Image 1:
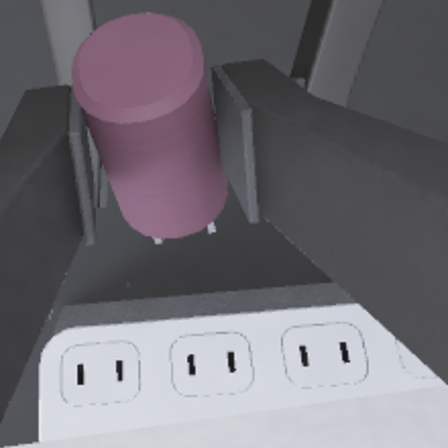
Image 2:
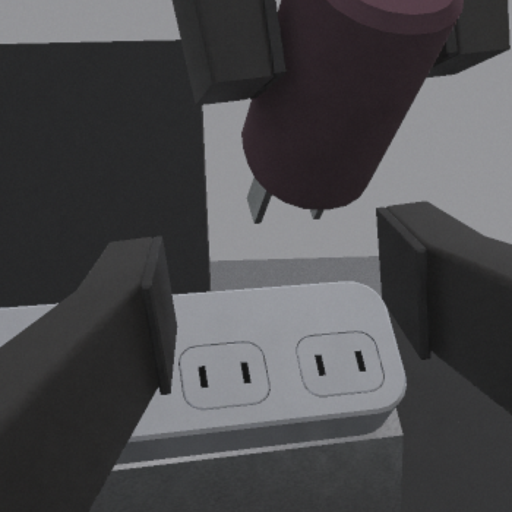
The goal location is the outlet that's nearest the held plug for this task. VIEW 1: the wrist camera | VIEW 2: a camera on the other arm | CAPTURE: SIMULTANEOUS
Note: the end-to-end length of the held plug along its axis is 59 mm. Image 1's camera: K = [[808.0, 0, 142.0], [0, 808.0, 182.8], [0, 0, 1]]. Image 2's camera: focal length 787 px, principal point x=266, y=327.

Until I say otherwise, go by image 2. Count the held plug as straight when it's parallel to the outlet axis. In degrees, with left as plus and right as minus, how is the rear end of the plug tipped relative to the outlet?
-5°

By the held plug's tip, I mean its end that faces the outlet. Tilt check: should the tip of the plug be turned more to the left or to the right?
right

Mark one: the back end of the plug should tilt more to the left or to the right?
left

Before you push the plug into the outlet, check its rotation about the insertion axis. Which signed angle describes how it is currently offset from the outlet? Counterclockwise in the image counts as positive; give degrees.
+4°

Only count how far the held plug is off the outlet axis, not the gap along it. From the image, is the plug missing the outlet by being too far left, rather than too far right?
No

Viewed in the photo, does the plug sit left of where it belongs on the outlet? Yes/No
No

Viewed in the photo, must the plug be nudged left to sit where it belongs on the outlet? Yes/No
Yes

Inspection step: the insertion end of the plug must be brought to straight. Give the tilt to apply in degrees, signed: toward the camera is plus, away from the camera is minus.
-2°

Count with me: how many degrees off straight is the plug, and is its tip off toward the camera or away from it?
2 degrees, toward the camera.

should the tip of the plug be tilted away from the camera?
yes
